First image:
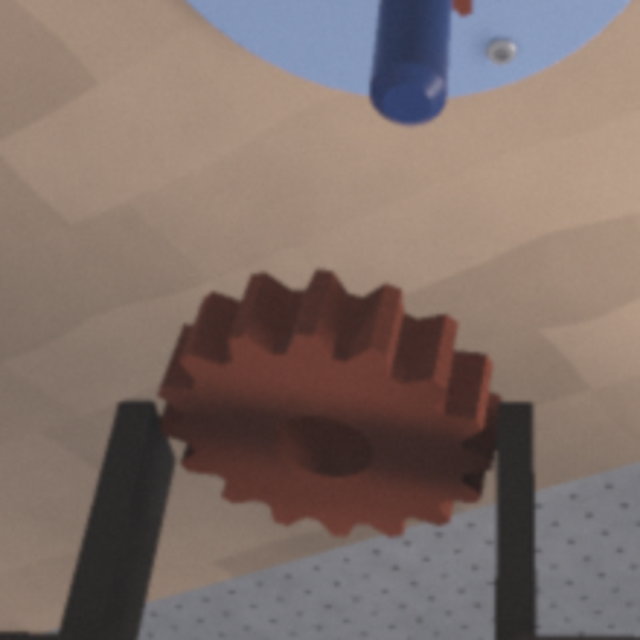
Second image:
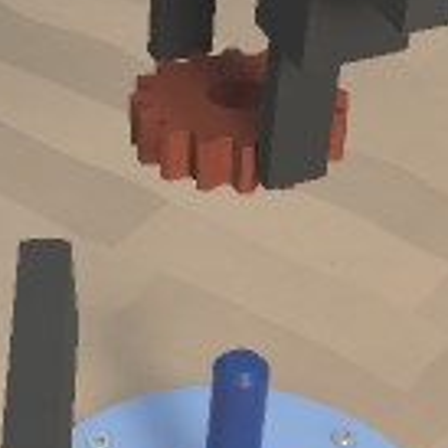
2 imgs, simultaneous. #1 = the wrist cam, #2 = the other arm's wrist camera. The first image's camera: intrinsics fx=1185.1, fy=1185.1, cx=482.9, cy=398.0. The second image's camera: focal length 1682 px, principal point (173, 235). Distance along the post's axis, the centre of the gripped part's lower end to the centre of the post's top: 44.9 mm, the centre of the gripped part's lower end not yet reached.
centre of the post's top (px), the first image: (407, 104)
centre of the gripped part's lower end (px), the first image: (340, 384)
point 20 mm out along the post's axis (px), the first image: (398, 210)
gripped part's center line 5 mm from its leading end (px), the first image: (331, 420)
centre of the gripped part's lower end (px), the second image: (237, 140)
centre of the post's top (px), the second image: (242, 360)
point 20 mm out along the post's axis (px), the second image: (251, 273)
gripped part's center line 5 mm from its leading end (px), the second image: (238, 113)
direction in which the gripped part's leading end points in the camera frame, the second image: [-0.01, 0.85, 0.53]
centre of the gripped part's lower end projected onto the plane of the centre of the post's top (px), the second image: (218, 346)
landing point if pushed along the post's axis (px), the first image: (370, 118)
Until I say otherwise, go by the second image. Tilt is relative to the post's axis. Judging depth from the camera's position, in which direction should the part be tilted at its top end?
Toward the camera's position
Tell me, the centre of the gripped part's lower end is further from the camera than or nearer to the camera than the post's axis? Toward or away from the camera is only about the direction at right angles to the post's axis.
further
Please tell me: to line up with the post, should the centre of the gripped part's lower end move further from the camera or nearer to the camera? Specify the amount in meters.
nearer, 0.0030 m
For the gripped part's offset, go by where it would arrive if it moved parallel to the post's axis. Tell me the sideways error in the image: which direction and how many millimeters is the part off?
Left, 4.5 mm
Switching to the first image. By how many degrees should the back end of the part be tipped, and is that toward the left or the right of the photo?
6°, toward the right.
